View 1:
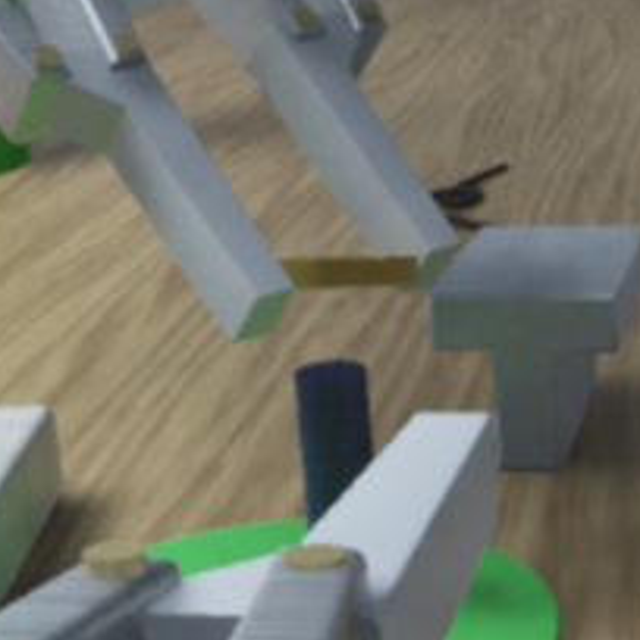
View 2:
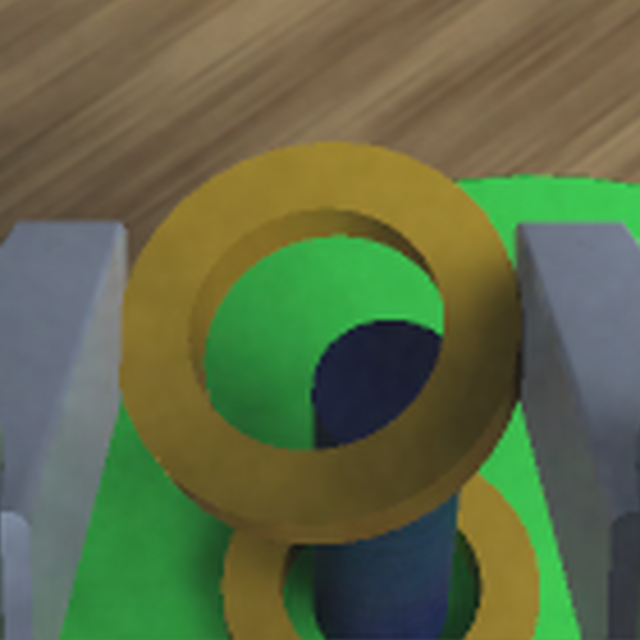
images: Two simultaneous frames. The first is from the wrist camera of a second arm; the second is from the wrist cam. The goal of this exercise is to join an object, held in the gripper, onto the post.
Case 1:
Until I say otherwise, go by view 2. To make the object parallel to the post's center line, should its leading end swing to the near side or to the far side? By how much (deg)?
9 deg to the near side
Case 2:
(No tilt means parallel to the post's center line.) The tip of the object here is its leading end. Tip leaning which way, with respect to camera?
Away from the camera.
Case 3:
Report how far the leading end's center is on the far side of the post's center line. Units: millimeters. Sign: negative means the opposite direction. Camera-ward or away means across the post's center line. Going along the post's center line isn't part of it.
-4.3
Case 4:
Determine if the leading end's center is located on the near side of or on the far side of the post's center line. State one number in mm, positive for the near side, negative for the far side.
4.3
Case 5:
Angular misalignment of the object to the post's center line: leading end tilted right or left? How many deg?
10 deg right
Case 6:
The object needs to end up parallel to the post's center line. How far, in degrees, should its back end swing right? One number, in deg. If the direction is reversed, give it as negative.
10
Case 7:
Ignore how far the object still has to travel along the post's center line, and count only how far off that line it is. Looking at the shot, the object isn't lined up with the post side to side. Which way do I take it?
Right
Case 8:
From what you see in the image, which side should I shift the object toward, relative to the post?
The right
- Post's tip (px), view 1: (330, 370)
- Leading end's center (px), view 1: (332, 286)
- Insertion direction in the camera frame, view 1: [0.00, 0.94, 0.33]
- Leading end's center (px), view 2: (327, 351)
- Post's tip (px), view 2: (391, 387)
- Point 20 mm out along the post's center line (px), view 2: (399, 245)
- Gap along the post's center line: 12.5 mm
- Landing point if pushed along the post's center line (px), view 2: (327, 435)
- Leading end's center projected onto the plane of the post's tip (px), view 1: (337, 359)
